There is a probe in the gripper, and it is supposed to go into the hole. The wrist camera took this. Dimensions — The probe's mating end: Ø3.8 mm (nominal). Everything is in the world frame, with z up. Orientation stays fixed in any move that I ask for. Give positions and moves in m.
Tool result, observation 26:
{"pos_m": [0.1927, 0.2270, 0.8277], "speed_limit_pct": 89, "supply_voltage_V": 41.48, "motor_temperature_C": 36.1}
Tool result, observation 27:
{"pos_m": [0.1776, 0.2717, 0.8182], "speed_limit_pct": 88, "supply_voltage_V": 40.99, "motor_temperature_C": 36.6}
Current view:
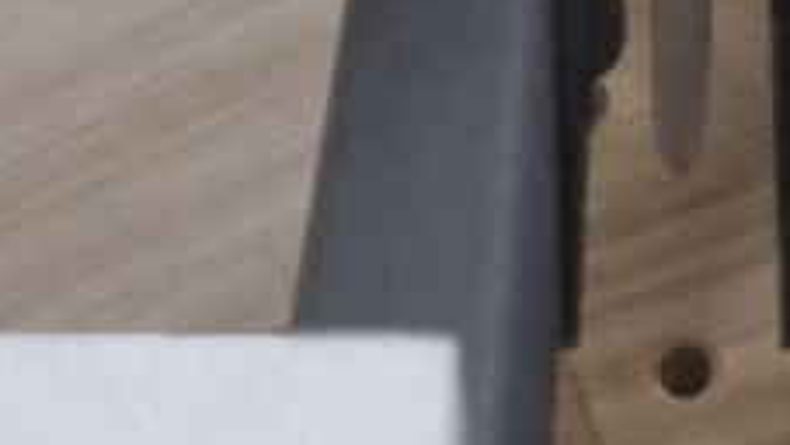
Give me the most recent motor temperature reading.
36.6 C

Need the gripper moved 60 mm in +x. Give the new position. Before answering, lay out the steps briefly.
Now at [0.1776, 0.2717, 0.8182]
Move by [0.0600, 0.0000, 0.0000]
x: 0.1776 + 0.0600 = 0.2376
y: 0.2717 + 0.0000 = 0.2717
z: 0.8182 + 0.0000 = 0.8182
=> [0.2376, 0.2717, 0.8182]
